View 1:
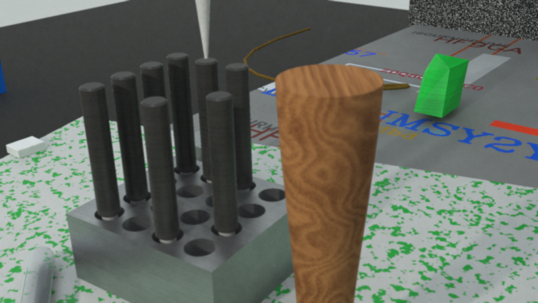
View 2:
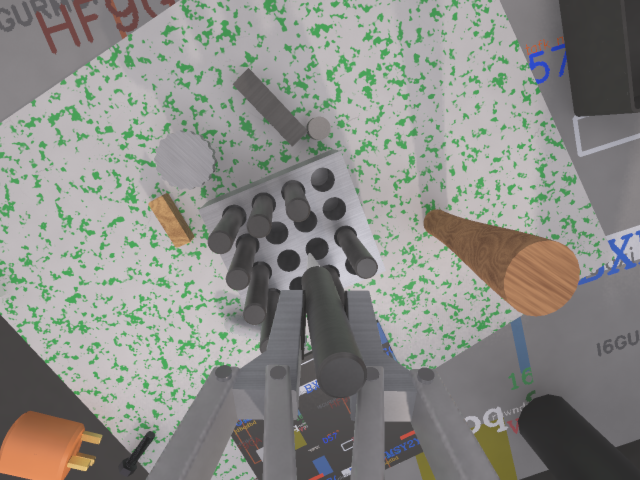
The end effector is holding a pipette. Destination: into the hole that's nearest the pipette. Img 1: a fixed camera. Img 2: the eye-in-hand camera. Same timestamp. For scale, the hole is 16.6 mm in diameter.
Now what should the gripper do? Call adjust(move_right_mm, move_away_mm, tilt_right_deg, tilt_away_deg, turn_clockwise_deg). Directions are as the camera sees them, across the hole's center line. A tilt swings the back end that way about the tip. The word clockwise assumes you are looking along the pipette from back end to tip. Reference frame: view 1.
adjust(2.4, -2.1, 0, 0, 0)
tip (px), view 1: [206, 58]
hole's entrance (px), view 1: [219, 200]
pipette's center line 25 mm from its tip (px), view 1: [203, 10]
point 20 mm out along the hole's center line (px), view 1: [217, 169]
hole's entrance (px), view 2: [305, 221]
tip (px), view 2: [309, 254]
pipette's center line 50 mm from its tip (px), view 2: [318, 288]
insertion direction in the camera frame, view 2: [-0.09, -0.23, 0.97]
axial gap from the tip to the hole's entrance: 83 mm
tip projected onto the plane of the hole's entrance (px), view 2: [301, 222]
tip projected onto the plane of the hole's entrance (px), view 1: [215, 199]
